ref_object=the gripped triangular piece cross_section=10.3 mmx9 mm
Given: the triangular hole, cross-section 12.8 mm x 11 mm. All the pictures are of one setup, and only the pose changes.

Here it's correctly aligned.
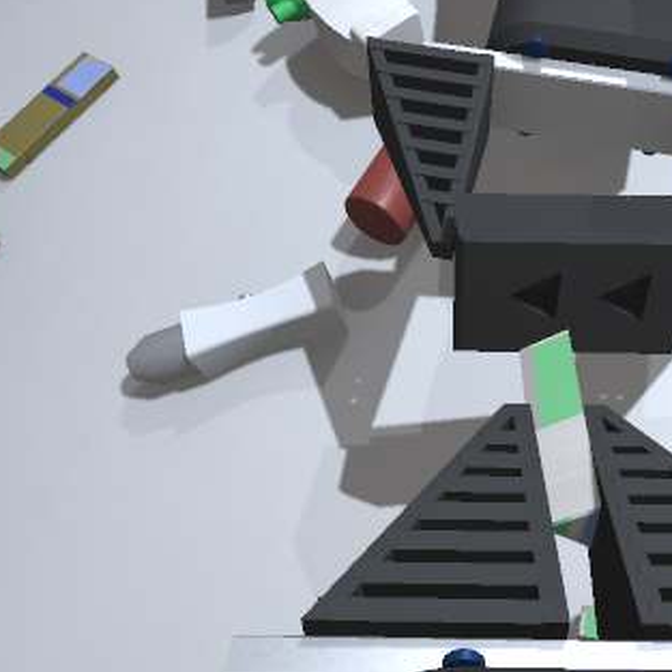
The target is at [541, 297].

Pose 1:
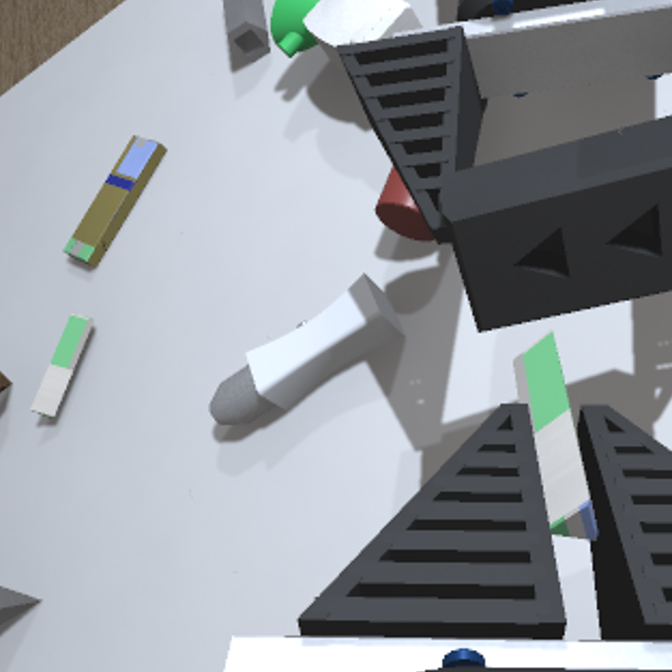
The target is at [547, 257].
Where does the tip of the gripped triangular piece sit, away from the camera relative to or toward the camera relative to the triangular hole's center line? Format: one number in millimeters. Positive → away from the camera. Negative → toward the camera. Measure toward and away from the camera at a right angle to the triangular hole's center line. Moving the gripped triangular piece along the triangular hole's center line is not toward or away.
9.4
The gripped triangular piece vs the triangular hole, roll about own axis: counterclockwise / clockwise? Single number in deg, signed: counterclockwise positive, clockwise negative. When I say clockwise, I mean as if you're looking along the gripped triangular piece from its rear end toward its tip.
1.3
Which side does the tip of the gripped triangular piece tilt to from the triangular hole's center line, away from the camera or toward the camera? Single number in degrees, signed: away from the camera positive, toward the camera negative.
1.8
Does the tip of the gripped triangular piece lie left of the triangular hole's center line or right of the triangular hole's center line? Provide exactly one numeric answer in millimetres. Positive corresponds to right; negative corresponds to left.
-4.1
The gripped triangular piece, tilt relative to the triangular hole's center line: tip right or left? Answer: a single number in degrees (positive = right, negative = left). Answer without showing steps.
-1.8
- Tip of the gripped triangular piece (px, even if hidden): [541, 351]

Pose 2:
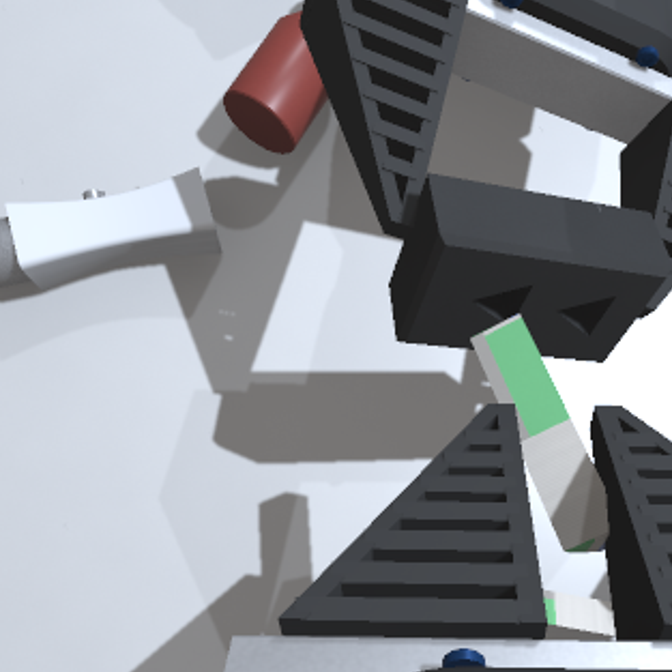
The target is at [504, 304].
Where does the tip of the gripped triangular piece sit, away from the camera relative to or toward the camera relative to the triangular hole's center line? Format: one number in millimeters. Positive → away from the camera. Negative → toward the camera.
-4.8
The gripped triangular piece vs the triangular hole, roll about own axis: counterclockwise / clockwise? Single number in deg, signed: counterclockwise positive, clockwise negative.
9.4
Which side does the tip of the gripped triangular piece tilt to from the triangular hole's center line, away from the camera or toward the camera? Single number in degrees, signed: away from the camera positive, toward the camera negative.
-6.1
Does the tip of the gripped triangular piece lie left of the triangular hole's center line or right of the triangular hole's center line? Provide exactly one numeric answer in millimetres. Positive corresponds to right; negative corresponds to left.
-2.5
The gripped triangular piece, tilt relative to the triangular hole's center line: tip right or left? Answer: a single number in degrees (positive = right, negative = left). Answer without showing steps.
-9.8
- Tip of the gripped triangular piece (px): [498, 332]

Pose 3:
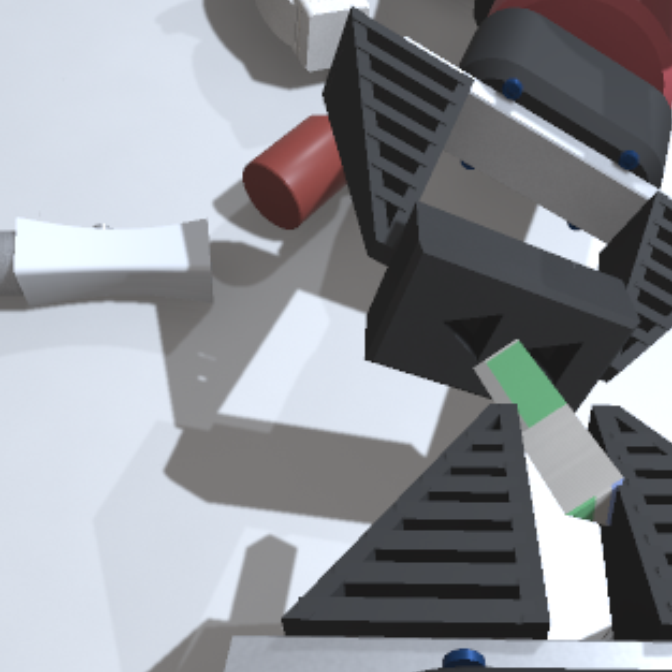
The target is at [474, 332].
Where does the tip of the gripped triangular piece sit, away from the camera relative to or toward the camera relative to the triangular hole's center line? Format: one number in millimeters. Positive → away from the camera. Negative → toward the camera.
1.5
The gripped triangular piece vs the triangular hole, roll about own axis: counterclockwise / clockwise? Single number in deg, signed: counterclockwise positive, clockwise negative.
23.2
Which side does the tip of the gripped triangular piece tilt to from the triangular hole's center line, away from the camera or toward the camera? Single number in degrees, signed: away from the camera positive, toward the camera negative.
3.7
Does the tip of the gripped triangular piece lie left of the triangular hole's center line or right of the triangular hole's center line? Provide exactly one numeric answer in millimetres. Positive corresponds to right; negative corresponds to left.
4.3
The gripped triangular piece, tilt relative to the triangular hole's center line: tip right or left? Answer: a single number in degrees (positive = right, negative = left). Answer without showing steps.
-14.0
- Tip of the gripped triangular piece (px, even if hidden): [501, 362]

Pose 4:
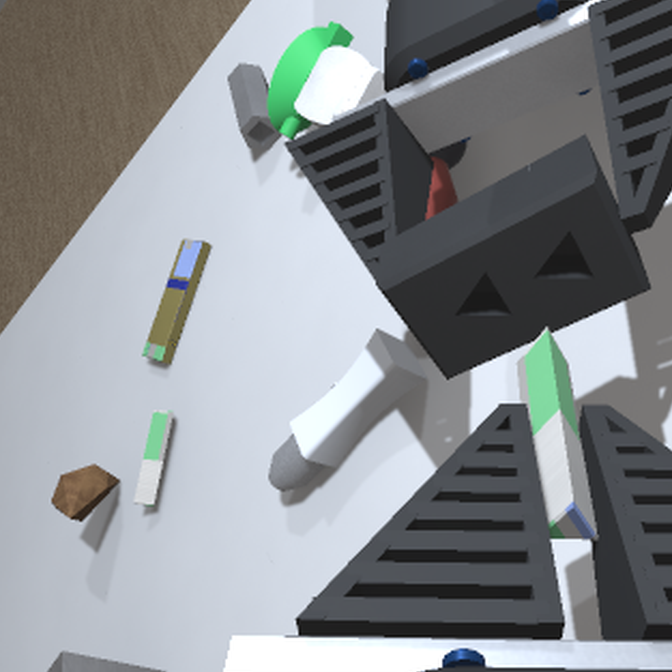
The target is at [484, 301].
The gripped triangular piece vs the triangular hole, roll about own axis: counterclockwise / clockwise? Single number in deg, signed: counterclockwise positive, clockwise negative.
-1.1
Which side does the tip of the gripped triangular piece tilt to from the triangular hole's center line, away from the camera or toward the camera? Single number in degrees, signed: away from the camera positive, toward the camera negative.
0.5
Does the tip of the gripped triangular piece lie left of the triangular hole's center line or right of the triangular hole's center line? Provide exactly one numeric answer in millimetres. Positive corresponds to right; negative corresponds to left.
11.1
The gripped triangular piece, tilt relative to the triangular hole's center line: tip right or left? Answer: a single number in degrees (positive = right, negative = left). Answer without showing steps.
0.2
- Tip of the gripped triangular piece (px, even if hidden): [543, 349]

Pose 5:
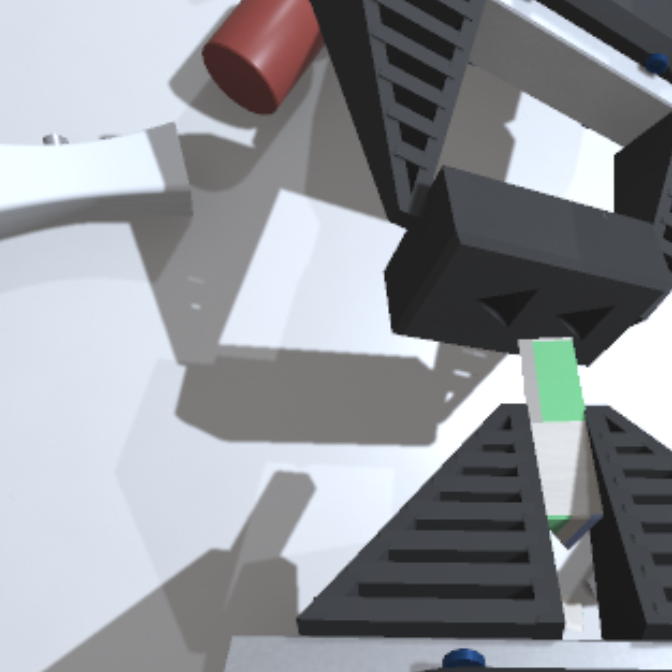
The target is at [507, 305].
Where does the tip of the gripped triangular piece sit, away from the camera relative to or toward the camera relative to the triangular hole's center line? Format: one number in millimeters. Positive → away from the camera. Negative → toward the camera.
3.3
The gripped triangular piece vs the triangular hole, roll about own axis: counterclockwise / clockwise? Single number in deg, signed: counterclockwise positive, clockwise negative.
-2.3
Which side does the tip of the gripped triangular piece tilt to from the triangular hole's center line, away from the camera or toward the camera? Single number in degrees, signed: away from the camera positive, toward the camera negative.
18.4
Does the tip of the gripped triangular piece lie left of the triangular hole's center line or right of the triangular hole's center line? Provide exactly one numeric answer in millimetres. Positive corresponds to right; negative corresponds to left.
5.1
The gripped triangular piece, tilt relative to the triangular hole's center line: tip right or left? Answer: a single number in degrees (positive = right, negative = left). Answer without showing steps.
4.0
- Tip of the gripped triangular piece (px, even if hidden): [544, 349]

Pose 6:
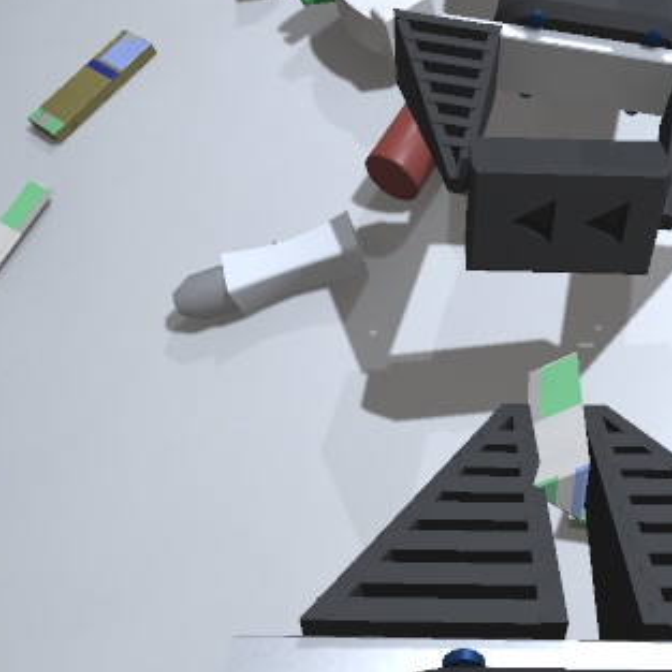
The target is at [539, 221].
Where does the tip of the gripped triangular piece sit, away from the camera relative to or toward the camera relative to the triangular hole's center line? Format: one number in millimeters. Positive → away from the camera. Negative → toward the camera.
-0.5
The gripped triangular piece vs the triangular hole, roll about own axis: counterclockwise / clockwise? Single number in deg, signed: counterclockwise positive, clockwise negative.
0.7
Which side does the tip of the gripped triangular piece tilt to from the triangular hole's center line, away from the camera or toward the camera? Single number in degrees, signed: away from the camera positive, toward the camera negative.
17.3
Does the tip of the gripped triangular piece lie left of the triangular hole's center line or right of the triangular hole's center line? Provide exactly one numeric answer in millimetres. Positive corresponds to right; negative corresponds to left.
-1.5
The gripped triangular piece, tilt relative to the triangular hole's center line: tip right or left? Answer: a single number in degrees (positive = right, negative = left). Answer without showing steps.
2.2
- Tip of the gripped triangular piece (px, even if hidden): [558, 374]
